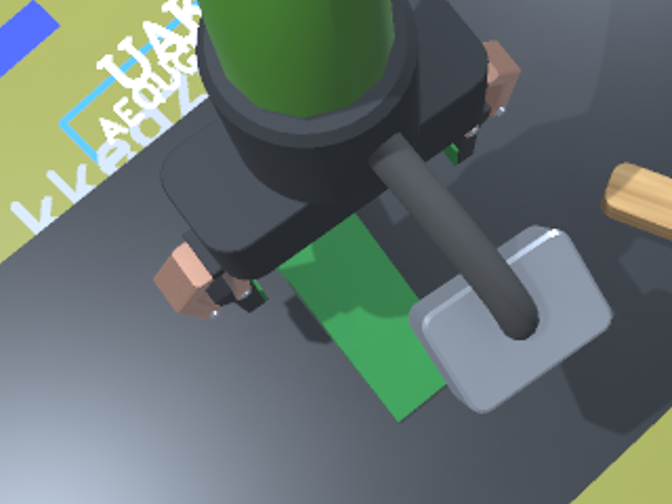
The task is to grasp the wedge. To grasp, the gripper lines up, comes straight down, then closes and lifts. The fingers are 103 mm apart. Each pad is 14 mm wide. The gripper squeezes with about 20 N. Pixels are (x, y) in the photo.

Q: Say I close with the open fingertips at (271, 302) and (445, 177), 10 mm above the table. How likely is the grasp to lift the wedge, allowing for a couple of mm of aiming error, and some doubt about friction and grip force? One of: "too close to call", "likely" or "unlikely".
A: likely
